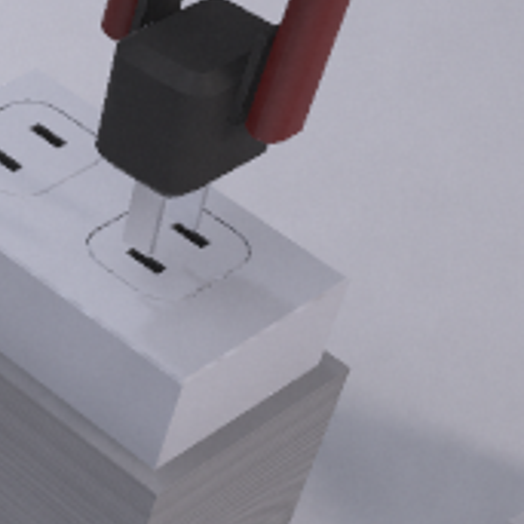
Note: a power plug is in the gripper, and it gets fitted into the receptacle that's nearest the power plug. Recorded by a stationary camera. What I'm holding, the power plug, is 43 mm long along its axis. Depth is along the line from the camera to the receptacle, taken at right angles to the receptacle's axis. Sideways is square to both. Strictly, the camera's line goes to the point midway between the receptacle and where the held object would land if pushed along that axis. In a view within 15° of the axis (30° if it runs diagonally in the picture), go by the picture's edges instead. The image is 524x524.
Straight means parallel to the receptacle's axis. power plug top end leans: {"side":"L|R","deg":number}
{"side":"L","deg":3}

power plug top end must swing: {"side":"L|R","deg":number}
{"side":"R","deg":3}

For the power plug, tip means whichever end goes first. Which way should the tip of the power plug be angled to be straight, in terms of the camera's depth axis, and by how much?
Away from the camera, 3°

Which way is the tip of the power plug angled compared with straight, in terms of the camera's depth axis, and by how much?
Toward the camera, 3°

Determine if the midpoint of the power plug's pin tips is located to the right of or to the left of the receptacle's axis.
left

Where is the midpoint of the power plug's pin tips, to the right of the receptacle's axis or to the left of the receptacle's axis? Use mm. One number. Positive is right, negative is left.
-2.1

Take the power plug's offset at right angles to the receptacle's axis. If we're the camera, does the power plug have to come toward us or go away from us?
away from us

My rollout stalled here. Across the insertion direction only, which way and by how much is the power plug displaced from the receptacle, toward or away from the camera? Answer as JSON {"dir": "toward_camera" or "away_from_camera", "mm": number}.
{"dir": "toward_camera", "mm": 8.8}

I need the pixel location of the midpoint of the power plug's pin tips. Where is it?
[159, 236]

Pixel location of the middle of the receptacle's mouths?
[168, 247]

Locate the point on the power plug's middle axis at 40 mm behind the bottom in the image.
[204, 50]

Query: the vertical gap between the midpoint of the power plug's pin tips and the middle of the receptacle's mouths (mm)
8.9 mm

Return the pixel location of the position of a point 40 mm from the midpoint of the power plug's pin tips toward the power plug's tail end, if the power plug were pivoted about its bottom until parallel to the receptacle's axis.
[213, 58]

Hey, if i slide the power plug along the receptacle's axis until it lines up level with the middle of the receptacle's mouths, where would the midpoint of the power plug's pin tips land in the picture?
[148, 272]

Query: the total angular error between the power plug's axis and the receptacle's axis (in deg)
4°
